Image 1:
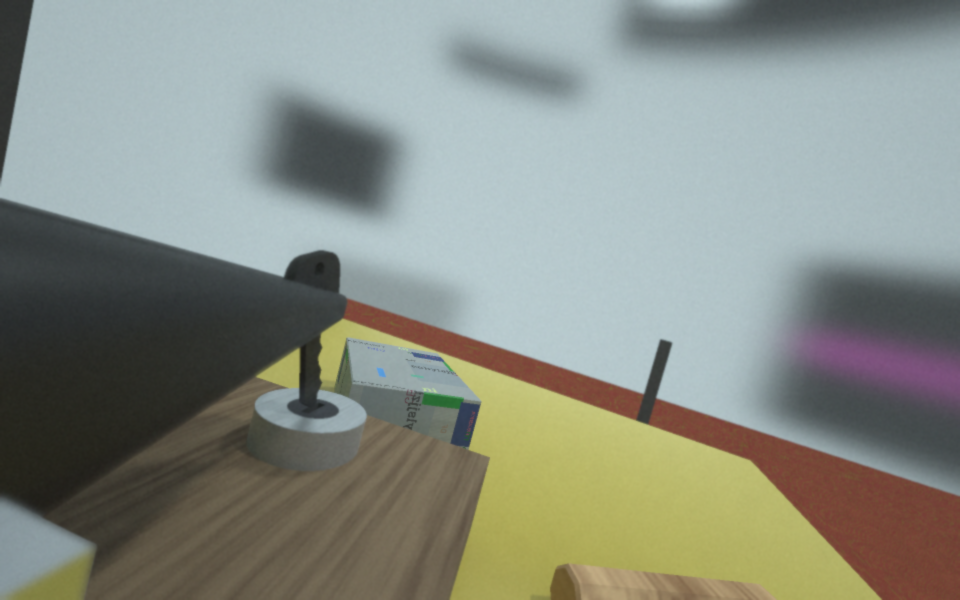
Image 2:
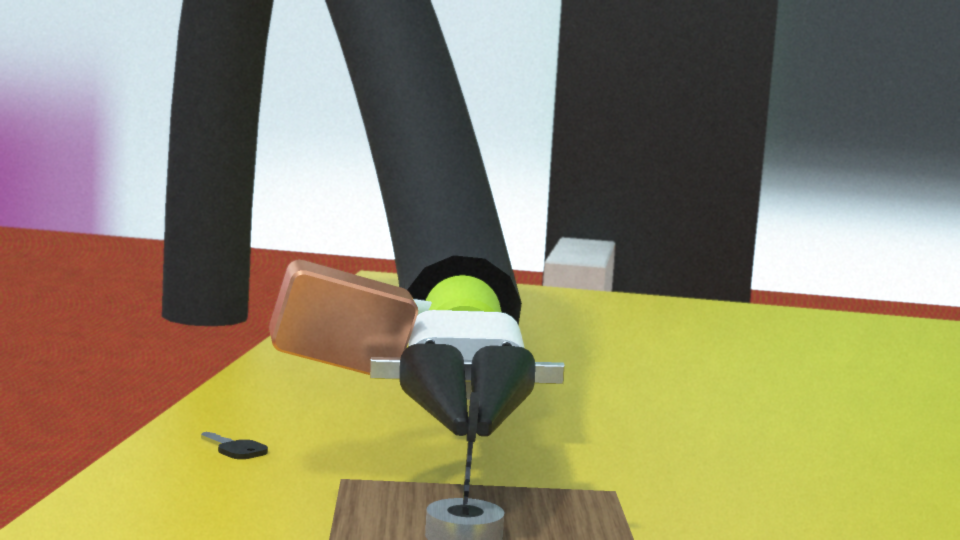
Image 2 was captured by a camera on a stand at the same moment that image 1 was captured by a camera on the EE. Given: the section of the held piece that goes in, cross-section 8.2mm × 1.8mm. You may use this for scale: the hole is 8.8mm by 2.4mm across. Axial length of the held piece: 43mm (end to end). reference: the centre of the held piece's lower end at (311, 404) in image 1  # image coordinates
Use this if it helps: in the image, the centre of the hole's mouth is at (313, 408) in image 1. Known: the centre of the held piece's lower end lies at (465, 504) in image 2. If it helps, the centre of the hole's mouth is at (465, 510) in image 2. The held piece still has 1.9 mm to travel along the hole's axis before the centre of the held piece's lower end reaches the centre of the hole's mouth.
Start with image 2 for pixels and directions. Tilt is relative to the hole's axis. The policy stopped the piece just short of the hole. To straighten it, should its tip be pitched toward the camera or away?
Its tip should be pitched away from the camera.
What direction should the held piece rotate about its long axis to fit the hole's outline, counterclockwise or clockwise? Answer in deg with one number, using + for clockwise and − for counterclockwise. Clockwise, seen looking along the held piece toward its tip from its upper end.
0.0
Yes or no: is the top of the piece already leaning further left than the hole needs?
no
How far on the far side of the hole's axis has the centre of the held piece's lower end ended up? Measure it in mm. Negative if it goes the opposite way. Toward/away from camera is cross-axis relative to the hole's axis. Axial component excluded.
+2
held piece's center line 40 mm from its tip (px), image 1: (314, 266)
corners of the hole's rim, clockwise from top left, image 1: (300, 411), (318, 402), (325, 405), (308, 413)
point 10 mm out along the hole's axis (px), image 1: (321, 374)
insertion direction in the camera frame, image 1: [-0.25, 0.97, 0.06]
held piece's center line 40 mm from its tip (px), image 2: (474, 400)
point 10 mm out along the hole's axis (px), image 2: (466, 486)
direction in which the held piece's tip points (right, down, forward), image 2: [-0.09, 0.99, -0.10]
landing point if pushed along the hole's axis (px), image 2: (464, 508)
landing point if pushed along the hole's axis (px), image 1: (309, 410)
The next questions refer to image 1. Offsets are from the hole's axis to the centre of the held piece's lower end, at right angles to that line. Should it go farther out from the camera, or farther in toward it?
Farther out from the camera, 2 mm.
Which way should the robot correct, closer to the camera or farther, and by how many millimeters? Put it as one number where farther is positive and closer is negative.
+2 mm
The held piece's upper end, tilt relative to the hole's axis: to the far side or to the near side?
near side
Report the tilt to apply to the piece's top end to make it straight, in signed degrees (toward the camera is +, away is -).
-12.8°
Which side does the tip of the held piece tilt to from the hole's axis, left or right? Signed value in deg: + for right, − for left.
+9.7
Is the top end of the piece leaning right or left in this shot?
Left.
